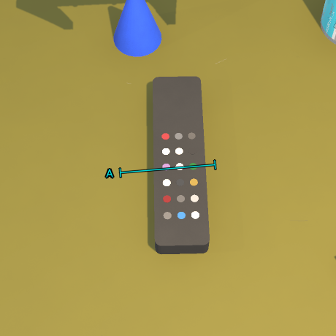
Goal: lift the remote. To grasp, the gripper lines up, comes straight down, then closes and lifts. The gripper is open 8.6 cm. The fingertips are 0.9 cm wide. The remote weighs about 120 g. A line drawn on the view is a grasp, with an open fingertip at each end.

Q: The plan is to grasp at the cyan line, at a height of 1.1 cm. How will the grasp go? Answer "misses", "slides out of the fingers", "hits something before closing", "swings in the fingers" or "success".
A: success
